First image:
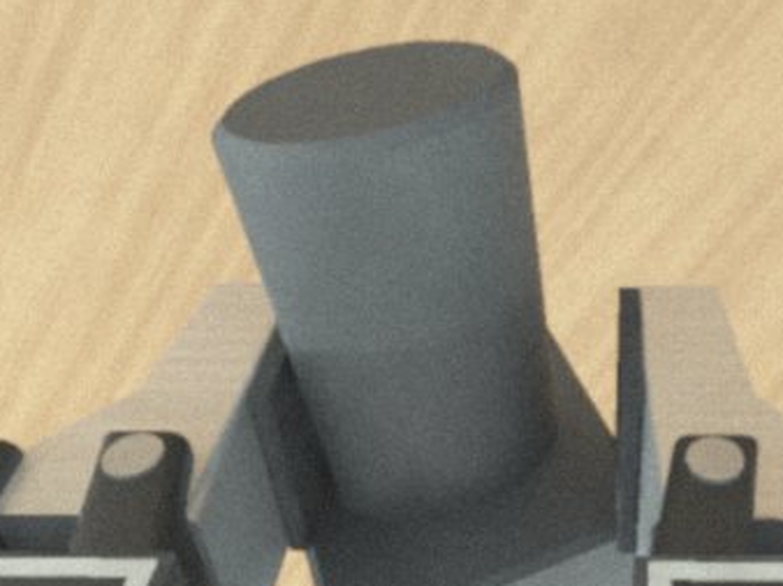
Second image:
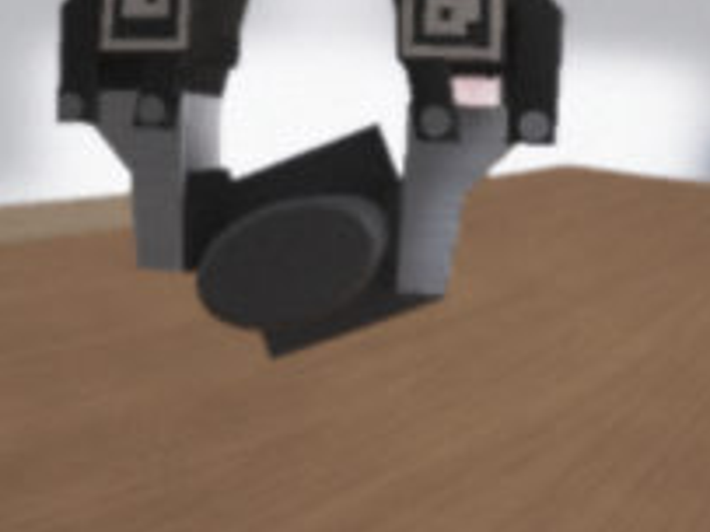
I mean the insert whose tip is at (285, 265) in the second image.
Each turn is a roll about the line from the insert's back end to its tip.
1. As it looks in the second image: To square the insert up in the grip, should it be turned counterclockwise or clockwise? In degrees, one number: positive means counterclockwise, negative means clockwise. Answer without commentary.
-24

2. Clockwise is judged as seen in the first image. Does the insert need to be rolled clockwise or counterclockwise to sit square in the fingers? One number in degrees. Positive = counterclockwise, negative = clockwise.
-24

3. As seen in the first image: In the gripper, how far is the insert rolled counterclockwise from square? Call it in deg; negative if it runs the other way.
+24

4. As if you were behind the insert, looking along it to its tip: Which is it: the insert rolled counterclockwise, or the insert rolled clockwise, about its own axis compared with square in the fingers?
clockwise
